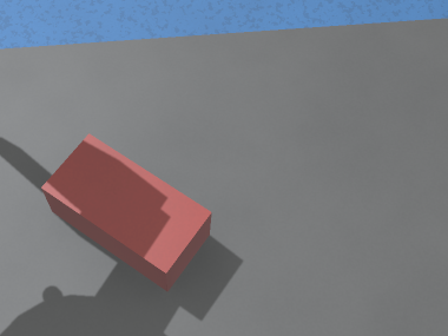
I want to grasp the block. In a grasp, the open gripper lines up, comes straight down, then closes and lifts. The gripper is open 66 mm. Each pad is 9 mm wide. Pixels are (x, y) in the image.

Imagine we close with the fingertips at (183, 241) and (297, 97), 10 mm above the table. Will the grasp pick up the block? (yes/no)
no
